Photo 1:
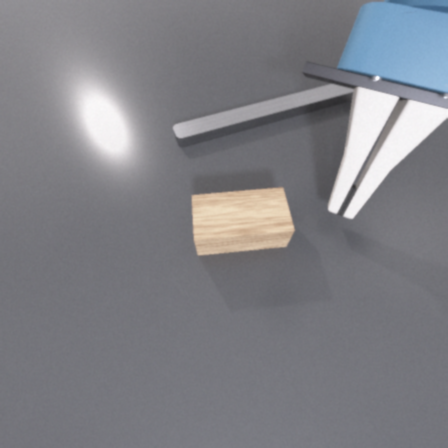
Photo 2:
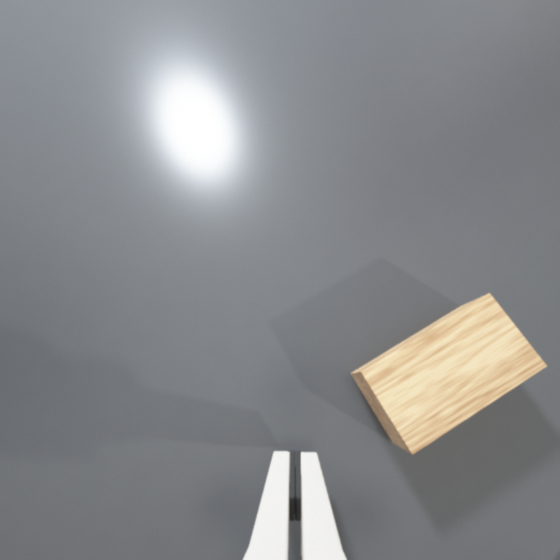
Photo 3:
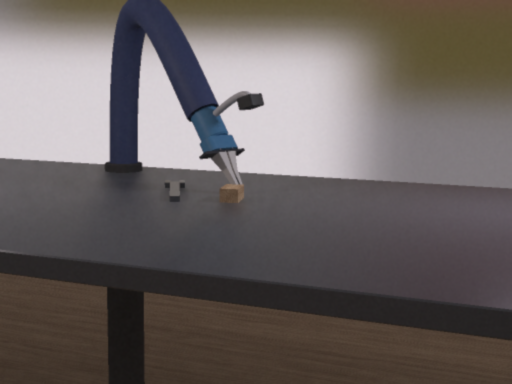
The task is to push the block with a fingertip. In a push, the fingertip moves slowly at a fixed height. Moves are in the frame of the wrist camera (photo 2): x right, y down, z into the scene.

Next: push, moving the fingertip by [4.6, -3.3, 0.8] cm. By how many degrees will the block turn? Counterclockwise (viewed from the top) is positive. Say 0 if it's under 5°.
-11

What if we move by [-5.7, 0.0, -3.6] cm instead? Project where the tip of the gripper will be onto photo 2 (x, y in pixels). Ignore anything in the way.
[105, 525]
